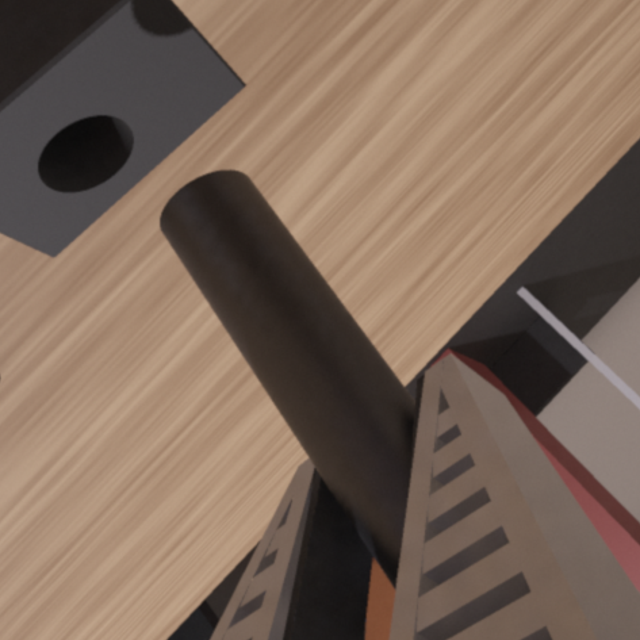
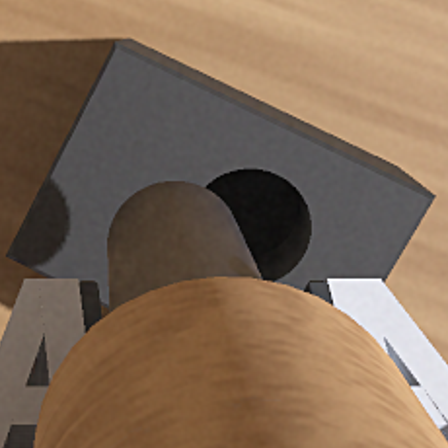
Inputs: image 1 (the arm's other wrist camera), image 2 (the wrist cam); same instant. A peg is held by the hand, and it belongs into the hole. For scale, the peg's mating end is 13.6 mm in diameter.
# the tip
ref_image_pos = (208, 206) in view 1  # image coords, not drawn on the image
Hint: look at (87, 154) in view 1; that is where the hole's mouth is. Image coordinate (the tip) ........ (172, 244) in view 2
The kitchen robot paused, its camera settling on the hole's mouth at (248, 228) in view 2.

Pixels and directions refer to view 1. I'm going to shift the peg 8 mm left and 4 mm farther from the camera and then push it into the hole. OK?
No. Swing the peg's tail end 6° right, pivoting on its tip. Then make that move, and slide it straight in.
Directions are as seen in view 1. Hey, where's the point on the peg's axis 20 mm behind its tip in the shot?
(282, 314)
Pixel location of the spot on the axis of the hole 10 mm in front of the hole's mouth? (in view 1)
(123, 197)
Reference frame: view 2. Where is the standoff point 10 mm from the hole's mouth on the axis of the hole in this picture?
(251, 241)
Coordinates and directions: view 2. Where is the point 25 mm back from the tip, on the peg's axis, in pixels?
(187, 307)
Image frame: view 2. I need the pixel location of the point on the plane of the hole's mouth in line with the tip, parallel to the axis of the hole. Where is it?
(176, 215)
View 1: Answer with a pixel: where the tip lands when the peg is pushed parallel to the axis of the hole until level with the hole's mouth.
(120, 110)
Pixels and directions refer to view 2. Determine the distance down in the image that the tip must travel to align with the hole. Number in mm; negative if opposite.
+1
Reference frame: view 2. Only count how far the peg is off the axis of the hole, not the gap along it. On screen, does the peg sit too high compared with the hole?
Yes
